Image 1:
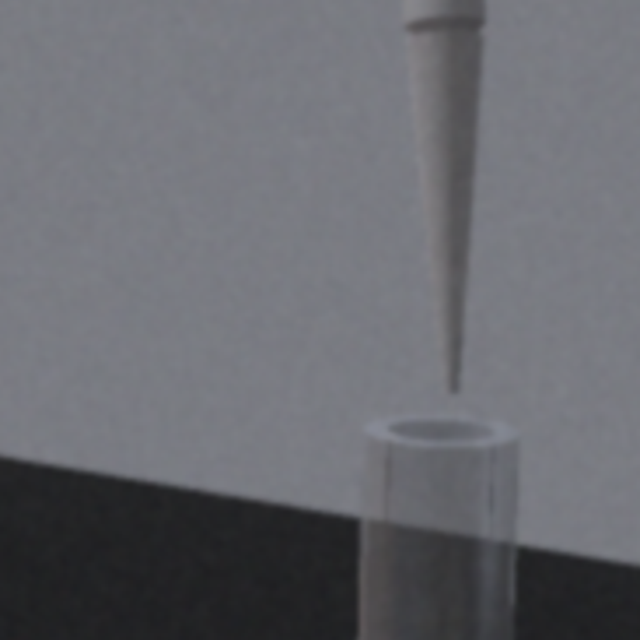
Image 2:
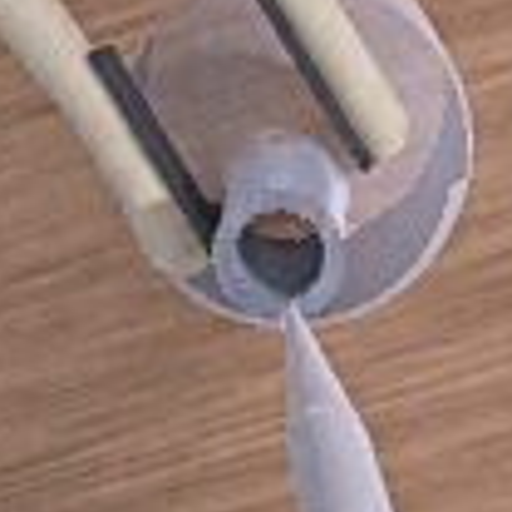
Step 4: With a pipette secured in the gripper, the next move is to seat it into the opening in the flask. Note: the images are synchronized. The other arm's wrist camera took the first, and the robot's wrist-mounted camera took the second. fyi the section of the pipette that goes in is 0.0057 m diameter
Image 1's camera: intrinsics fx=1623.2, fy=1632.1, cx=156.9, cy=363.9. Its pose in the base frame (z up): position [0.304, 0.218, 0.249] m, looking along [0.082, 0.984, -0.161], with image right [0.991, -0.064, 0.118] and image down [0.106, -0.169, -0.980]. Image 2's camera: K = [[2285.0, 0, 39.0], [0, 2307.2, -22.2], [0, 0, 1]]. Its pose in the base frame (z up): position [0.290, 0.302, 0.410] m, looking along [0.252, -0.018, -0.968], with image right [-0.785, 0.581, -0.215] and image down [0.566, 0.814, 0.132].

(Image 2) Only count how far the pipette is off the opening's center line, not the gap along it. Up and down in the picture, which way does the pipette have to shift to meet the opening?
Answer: Up
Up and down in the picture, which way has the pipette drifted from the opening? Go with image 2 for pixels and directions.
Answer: Down
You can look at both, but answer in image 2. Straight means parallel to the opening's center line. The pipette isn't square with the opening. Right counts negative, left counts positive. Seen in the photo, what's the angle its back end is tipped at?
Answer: -6°
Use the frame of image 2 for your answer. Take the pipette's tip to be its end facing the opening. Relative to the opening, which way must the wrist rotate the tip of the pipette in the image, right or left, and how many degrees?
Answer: Right, 6 degrees
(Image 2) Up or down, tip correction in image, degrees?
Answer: Down 8°
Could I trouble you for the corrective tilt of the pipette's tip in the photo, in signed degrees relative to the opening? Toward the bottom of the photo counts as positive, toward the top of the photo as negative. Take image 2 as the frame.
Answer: +8°
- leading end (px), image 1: [451, 394]
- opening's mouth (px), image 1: [441, 430]
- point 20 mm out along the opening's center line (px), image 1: [449, 143]
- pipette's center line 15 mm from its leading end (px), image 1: [447, 188]
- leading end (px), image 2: [291, 312]
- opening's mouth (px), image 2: [278, 255]
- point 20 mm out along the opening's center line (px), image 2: [273, 305]
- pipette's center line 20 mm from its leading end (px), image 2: [317, 410]
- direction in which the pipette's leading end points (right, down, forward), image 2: [0.01, -0.21, 0.98]
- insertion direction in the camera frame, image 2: [0.12, -0.06, 0.99]
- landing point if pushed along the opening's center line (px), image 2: [291, 308]
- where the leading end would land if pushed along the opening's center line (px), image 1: [450, 418]
